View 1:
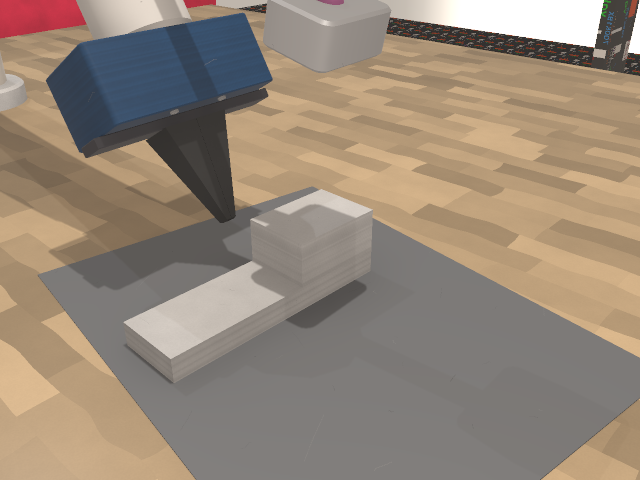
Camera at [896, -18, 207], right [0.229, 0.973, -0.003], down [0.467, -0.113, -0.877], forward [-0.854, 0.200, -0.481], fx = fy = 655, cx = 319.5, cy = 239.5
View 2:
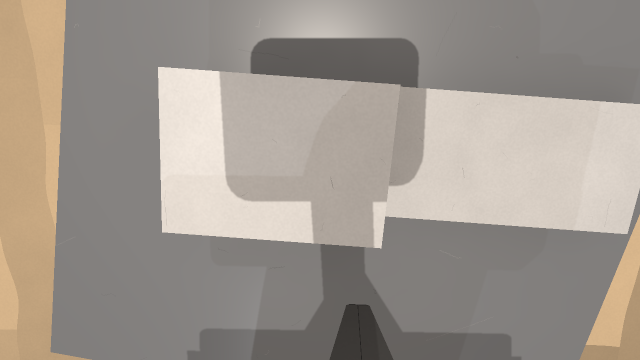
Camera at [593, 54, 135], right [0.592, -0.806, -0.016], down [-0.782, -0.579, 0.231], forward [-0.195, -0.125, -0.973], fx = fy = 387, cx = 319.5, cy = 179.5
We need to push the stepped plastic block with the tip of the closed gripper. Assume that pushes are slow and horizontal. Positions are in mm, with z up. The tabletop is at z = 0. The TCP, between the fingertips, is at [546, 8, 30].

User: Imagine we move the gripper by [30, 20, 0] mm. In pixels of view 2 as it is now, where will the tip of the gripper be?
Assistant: [366, 193]

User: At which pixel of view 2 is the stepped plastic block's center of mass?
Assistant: [363, 152]

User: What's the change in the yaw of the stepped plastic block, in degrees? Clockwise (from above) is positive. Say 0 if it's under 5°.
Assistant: 0

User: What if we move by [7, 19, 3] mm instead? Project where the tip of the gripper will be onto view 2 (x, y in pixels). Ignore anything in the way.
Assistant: [319, 261]

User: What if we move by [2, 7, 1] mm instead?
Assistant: [344, 293]

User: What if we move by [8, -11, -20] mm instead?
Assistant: [390, 279]

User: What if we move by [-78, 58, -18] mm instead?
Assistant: [97, 349]
